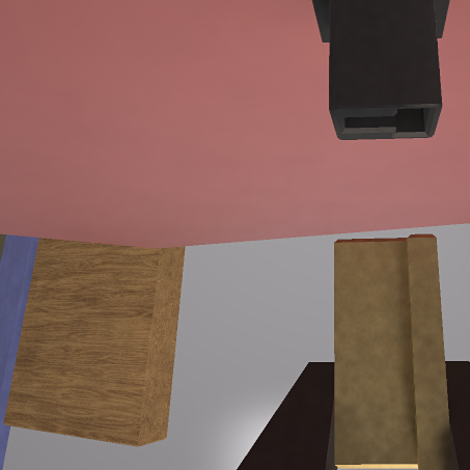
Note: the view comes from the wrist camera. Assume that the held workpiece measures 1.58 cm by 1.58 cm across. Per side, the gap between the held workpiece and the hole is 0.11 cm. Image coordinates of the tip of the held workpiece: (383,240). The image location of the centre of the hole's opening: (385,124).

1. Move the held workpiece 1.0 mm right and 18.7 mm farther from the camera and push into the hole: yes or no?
Yes. It's already straight, so go ahead.
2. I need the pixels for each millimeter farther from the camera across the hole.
1.4
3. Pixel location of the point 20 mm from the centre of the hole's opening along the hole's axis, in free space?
(388,219)
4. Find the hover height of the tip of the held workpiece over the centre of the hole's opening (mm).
25.9 mm
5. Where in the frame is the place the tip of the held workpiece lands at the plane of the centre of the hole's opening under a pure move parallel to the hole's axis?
(379,93)
